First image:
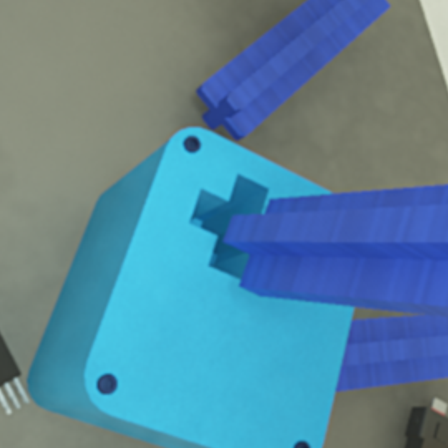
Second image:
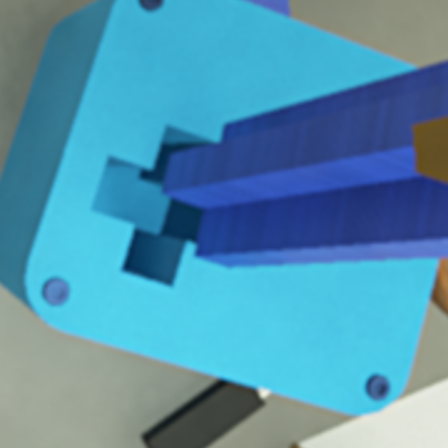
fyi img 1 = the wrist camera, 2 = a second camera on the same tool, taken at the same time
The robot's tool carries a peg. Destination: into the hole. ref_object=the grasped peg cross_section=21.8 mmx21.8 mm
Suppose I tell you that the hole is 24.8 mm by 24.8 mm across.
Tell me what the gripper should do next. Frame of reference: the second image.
Tilt the peg's tail end 8 deg toward the bottom of the picture and 8 deg toward the viewer, pivoting on its tip. Shift the peg 2.8 mm toward the bottom of the picture and 6.0 mm toward the viewer. Then slide it straight in.
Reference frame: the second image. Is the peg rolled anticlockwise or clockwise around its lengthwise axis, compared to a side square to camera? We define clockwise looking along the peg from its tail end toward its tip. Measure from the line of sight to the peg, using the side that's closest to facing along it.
clockwise
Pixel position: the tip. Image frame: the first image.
(261, 247)
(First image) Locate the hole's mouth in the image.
(239, 225)
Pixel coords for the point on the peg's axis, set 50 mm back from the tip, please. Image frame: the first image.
(419, 249)
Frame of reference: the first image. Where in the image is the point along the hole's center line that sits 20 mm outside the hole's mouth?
(279, 208)
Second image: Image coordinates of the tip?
(222, 195)
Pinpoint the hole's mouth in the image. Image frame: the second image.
(169, 205)
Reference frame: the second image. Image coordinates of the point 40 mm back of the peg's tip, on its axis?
(372, 170)
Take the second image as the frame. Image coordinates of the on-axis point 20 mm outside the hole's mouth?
(208, 212)
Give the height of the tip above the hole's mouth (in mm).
7.8 mm
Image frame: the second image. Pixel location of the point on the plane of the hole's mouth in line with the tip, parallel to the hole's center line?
(206, 193)
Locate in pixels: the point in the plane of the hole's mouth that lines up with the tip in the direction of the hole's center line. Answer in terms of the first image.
(246, 252)
